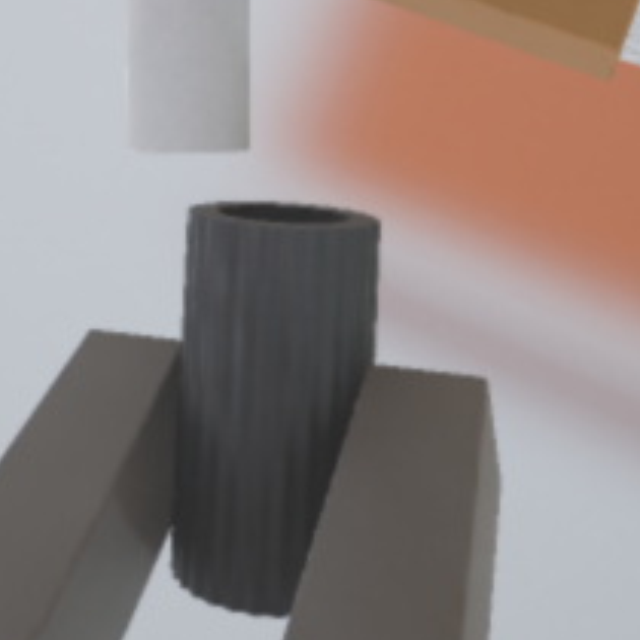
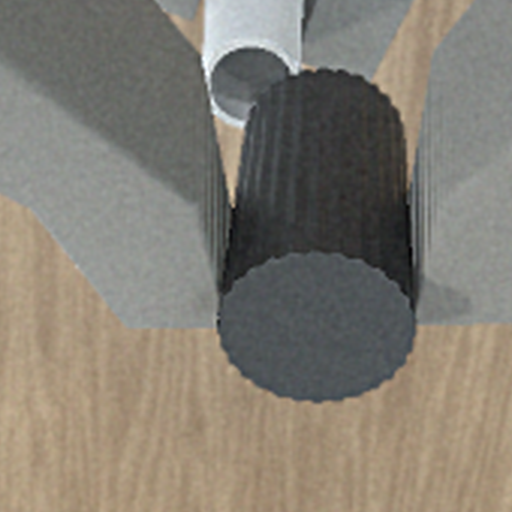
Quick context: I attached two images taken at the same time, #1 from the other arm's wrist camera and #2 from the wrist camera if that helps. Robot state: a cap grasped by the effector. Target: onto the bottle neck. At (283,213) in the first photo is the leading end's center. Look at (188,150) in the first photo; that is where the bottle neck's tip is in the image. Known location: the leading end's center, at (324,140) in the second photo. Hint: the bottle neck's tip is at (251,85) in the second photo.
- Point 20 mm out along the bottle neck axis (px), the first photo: (188,391)
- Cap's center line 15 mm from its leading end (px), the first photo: (275,393)
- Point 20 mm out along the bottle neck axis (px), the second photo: (248,194)
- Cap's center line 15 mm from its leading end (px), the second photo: (320,227)
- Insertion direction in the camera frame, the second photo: [-0.02, -0.65, 0.76]
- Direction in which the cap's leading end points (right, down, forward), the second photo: [0.03, -0.65, 0.76]
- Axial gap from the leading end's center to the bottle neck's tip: 5 mm
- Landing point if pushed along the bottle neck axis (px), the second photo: (322,114)
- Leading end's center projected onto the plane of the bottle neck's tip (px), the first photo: (283,150)
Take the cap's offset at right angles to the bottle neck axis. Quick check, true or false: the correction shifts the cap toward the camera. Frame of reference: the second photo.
True
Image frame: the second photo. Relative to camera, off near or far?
Far
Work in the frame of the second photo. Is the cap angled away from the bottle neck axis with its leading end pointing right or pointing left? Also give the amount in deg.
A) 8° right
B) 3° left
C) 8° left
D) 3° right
D
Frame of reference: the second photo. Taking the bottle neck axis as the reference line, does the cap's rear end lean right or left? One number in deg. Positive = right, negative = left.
-3
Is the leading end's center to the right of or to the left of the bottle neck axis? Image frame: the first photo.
Right
